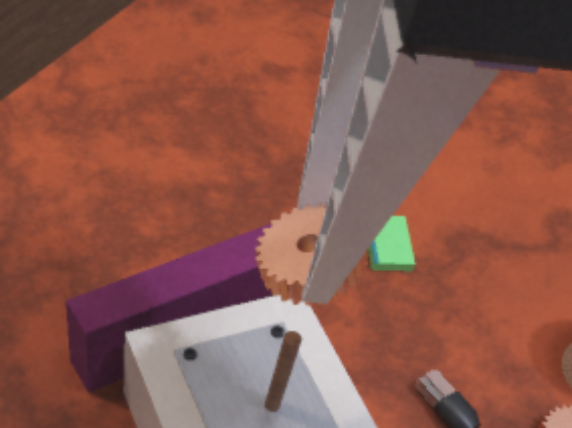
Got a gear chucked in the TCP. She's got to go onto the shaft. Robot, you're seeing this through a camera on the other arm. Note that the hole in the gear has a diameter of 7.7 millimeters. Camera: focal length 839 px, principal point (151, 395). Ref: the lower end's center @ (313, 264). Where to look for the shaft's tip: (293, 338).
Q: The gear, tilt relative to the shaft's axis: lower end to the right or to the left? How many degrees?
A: 20° right
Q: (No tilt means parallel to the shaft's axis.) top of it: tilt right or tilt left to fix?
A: right
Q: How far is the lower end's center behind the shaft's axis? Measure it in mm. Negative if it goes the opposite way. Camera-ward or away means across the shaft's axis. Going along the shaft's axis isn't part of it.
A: -1
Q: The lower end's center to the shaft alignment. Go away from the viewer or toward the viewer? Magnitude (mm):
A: 1 mm away
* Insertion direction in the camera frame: [-0.04, 0.53, 0.84]
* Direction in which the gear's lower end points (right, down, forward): [0.31, 0.53, 0.79]
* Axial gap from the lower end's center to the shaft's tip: 41 mm
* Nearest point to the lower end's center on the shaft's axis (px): (316, 263)
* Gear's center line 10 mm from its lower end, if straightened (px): (320, 243)
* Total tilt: 20°
